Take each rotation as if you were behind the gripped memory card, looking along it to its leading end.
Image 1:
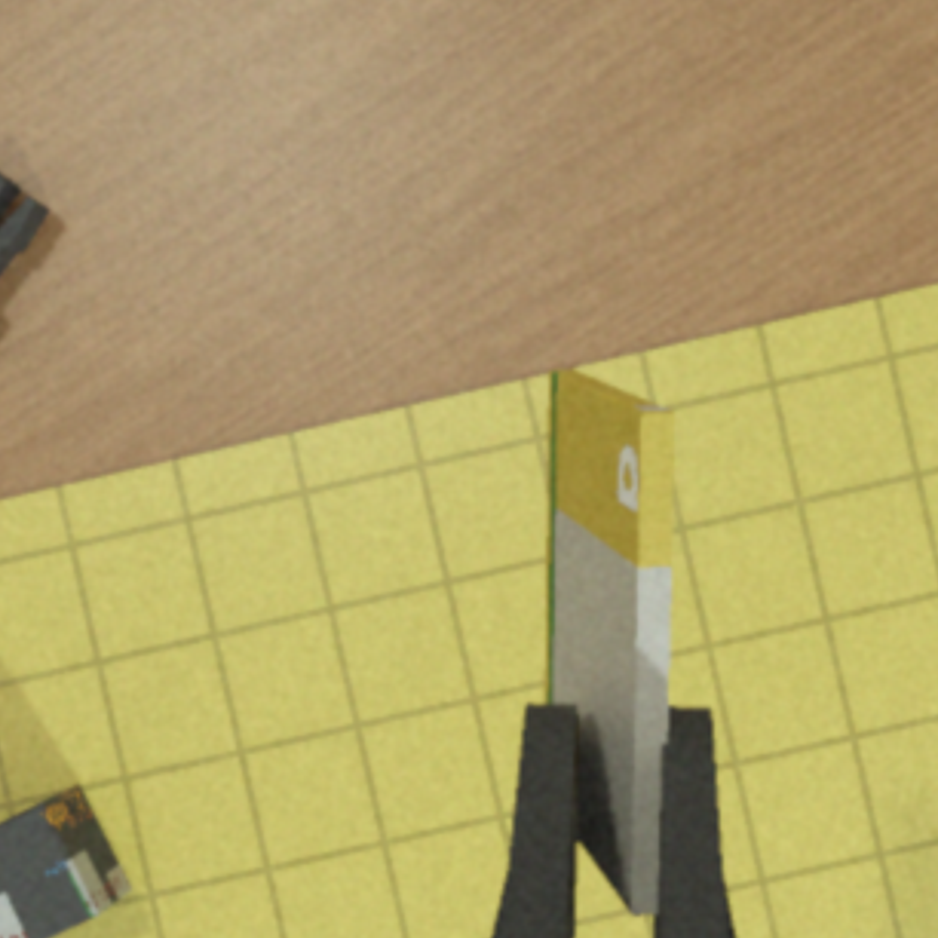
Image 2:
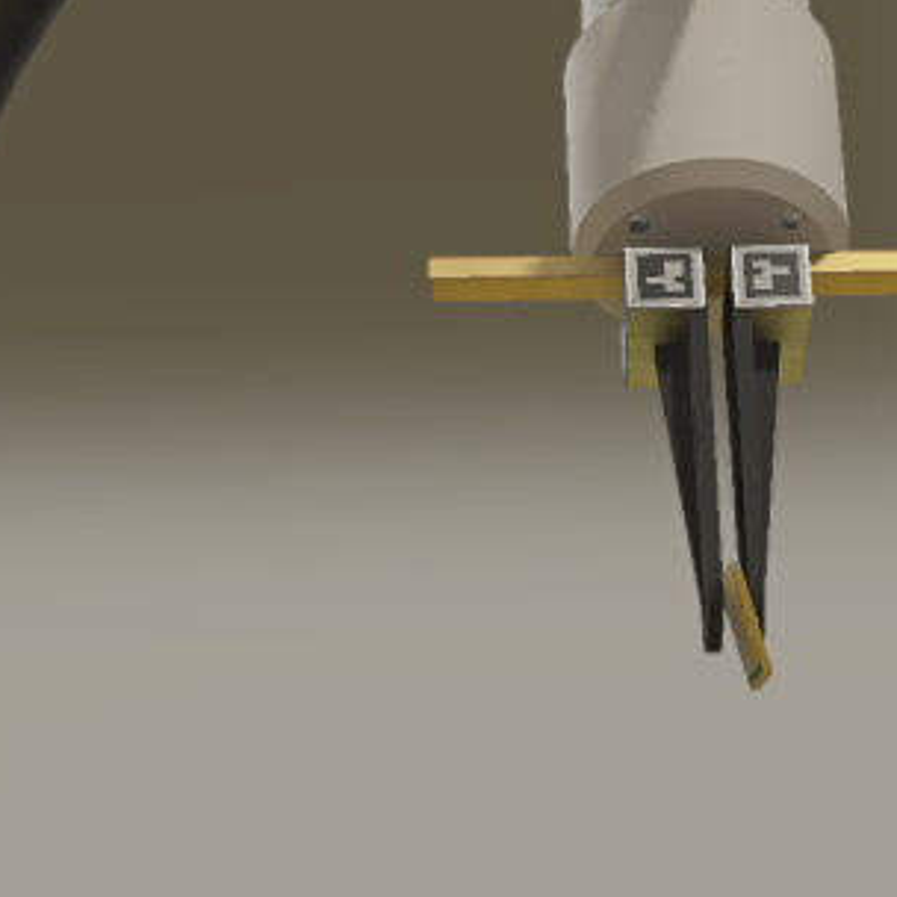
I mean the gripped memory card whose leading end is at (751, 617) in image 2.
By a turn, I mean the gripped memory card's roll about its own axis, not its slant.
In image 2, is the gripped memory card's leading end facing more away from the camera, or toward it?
Toward
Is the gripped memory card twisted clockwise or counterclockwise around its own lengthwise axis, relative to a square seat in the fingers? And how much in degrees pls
16 degrees clockwise
